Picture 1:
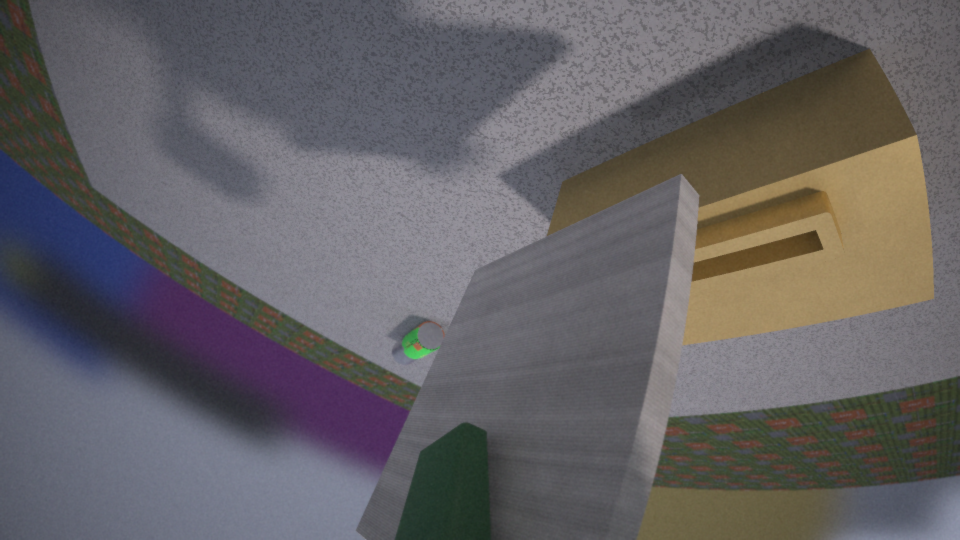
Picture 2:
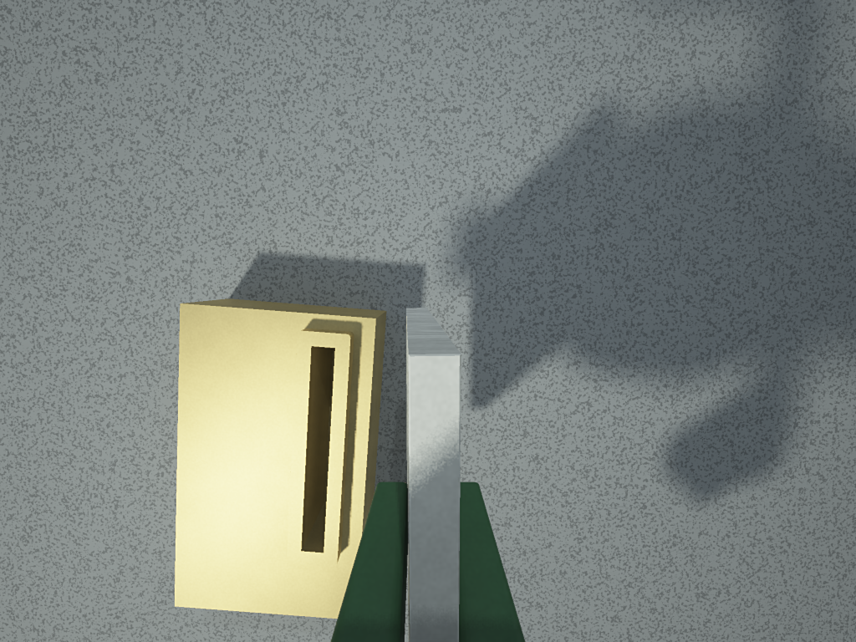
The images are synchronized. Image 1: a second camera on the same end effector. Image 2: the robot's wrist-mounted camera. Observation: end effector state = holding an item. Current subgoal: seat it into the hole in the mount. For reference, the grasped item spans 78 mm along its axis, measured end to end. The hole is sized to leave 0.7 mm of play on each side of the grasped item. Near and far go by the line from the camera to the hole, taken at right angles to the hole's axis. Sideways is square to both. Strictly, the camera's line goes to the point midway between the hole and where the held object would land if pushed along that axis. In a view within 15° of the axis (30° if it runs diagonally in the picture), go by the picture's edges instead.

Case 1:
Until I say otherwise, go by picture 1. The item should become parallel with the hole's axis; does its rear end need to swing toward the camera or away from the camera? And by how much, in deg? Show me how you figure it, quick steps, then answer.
If it were straight, the item would be seen about 54° from end-on
It's seen about 52° from end-on
Its rear end leans 54 - 52 = 2° toward the camera, so its leading end points away from the camera
=> 2° away
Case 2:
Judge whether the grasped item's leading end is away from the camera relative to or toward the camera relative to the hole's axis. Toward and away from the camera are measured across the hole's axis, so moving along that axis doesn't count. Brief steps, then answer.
Picture 1: leading end at [566, 238], hole at [692, 272]
Picture 2: leading end at [416, 418], hole at [317, 452]
Let g be the gap along the axis, d the offset away from picture 1's camera, and s the offset to the right in picture 1
s ≈ -32.5 mm
In picture 1 it looks -5.5 mm out along the axis: 0.83 g + 0.55 d + 0.09 s = -5.5
In picture 2 it looks 20.0 mm across the axis (right is positive): -0.99 d - 0.17 s = 20.0
Solving: g = 6.6 mm, d = -14.6 mm
=> toward
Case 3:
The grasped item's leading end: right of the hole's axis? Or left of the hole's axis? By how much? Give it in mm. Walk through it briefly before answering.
Leading end at [566, 238], hole at [692, 272]
Gap along the axis ≈ 6.7 mm
Pushed straight in, it lands at [571, 217]
Its miss has a component of 128.4 px left
Scale that way ≈ 3.94 px/mm
Offset = 128.4 / 3.94 = 32.6 mm
=> 32.6 mm left
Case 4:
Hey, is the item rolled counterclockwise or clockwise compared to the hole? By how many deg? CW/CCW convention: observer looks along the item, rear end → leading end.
4° counterclockwise
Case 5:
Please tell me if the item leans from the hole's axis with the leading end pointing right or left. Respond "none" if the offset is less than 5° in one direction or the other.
none
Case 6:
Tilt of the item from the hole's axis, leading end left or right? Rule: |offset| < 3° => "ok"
ok
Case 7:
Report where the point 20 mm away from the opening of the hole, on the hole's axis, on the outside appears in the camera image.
[685, 341]
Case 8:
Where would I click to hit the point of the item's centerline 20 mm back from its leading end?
[541, 310]
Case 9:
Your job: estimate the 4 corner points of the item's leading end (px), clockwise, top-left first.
[475, 268], [681, 173], [699, 194], [491, 280]
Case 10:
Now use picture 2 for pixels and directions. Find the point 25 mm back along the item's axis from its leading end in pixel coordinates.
[419, 451]
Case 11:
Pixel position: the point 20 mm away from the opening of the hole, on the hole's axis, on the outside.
[298, 481]
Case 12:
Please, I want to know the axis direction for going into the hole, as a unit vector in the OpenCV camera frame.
[0.01, -0.10, 1.00]
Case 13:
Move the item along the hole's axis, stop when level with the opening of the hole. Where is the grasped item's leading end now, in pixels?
[417, 411]
